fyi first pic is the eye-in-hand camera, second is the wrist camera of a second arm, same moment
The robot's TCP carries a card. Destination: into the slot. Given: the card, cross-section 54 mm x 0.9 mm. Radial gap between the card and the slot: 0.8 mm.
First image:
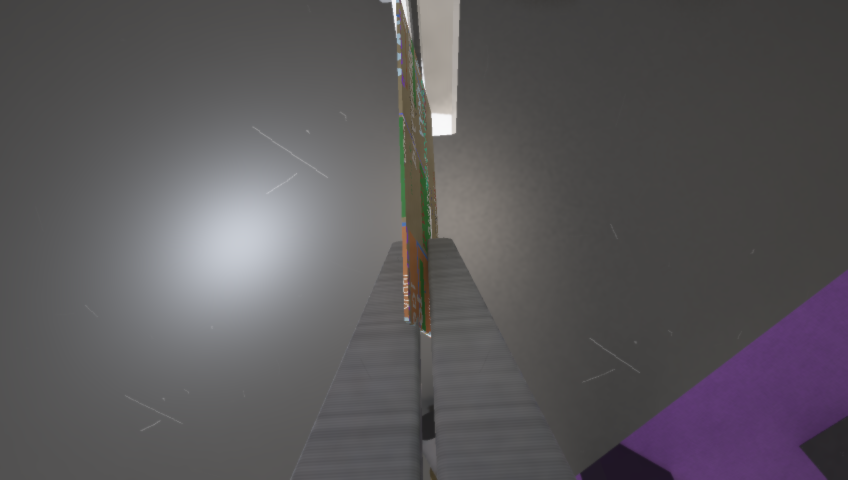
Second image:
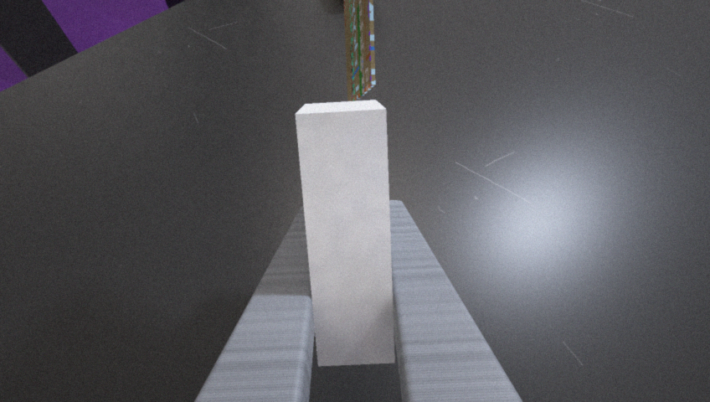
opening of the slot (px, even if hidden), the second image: (357, 105)
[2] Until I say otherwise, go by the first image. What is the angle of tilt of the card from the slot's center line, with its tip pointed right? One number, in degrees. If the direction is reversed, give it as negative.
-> +1
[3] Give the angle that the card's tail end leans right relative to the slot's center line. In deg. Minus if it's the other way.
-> -1
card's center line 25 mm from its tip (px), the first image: (419, 130)
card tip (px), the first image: (416, 63)
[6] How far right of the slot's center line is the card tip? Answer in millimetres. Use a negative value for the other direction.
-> 0
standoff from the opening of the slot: 2 mm
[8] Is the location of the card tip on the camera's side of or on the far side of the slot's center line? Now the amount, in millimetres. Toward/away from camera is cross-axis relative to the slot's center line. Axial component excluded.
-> 2 mm to the camera's side
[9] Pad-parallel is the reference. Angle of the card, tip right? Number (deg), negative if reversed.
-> +1
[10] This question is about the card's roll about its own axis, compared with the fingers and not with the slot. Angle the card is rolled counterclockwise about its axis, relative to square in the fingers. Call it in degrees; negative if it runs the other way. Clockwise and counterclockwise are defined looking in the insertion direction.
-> +7
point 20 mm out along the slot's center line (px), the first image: (421, 114)
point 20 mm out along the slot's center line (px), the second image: (354, 35)
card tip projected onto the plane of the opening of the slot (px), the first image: (416, 59)
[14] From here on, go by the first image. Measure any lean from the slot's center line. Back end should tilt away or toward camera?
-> toward
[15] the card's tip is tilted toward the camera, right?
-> yes
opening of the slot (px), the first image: (417, 65)
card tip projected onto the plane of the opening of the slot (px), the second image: (358, 105)
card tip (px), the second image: (358, 99)
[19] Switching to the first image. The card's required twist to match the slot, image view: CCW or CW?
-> CW
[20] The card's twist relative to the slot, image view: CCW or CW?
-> CCW
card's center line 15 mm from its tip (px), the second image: (356, 46)
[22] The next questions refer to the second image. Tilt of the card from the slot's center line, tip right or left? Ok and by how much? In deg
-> 1 deg left
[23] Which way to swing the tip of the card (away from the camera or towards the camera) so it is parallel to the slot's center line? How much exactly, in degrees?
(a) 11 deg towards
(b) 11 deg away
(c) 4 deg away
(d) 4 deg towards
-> c
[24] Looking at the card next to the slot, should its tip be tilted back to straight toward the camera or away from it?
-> Its tip should be tilted back away from the camera.
